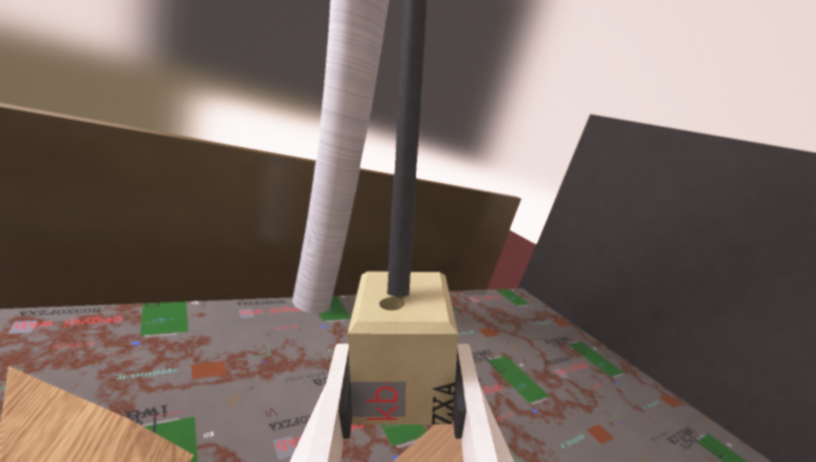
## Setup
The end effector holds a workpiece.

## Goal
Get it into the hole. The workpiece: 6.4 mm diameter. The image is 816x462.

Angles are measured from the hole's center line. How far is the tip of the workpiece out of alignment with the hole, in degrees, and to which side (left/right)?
4 degrees, left
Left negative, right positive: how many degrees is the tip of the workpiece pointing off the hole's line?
-4°
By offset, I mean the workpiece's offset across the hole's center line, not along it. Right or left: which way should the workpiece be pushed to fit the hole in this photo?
It should be pushed to the left.
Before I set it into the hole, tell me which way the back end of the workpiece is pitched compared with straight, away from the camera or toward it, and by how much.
Away from the camera by 19°
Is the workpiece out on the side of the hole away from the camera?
Yes
